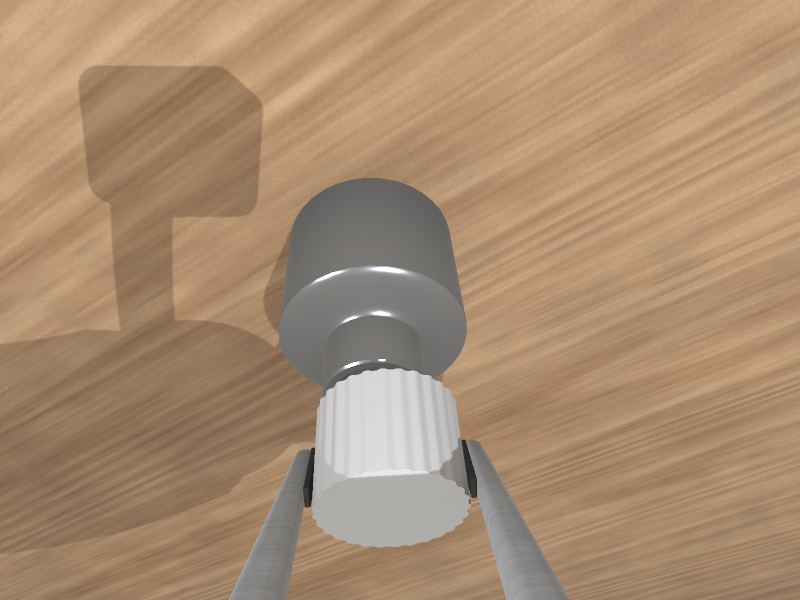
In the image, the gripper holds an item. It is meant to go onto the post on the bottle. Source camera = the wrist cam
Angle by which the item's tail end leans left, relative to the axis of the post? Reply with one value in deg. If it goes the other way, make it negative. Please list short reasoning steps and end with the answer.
Leading end at (387, 413)
20 mm back along its center line: (390, 483)
If it were straight, that would be at (390, 483)
The difference has a component of 0.0 px right
At about 4.29 px/mm, that's 0.0 / 4.29 = 0.0 mm
Its tail end leans asin(0.0 / 20) = 0° that way
So: 0
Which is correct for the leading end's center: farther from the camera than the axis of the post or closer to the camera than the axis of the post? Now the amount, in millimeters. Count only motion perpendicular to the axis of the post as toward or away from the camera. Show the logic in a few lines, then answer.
Leading end at (387, 413), post at (375, 395)
Gap along the axis ≈ 6.5 mm
Pushed straight on, it lands at (386, 393)
Its miss has a component of 1.6 px closer to the camera
Scale that way ≈ 2.35 px/mm
Offset = 1.6 / 2.35 = 0.7 mm
So: Closer, 0.7 mm
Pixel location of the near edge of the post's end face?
(373, 362)
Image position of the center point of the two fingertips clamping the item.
(389, 451)
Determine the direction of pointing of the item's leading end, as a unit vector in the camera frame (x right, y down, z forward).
[-0.05, -0.68, 0.73]
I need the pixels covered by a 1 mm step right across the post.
3.8
